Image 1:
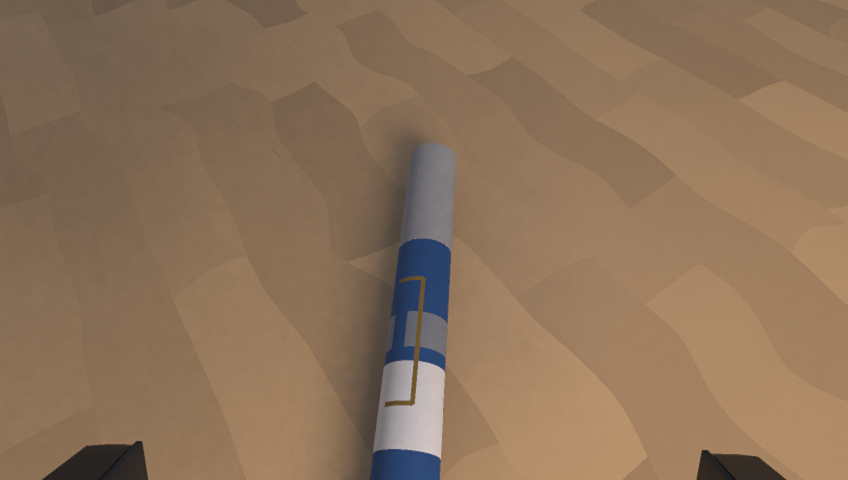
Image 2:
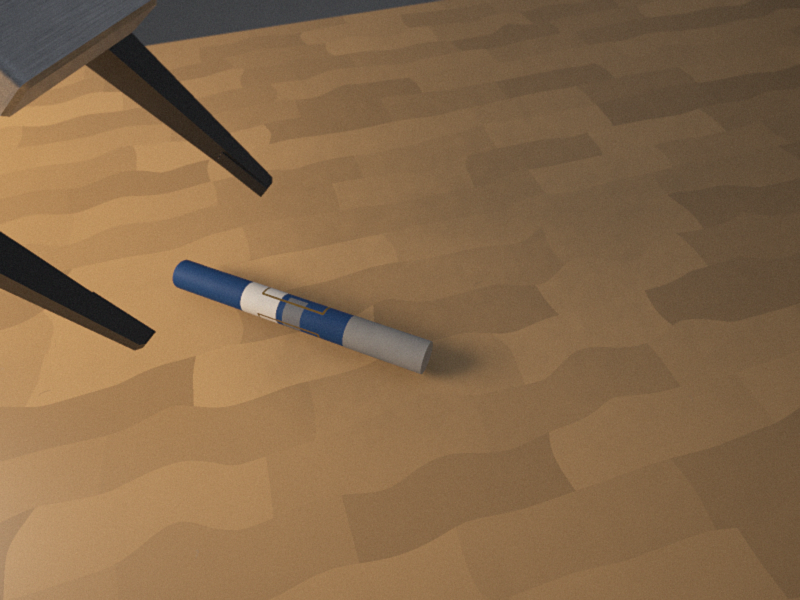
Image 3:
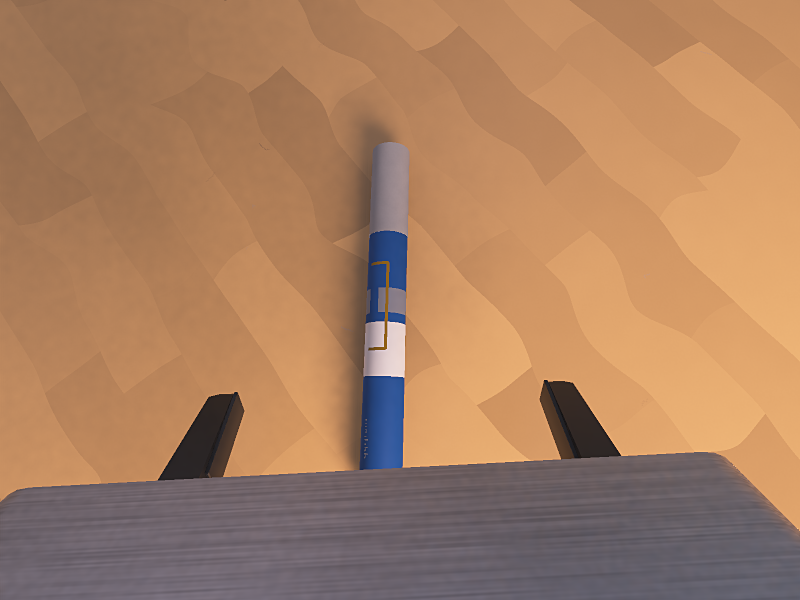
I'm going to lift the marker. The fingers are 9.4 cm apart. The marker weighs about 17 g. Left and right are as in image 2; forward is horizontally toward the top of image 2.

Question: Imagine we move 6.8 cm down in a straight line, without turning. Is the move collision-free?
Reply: No
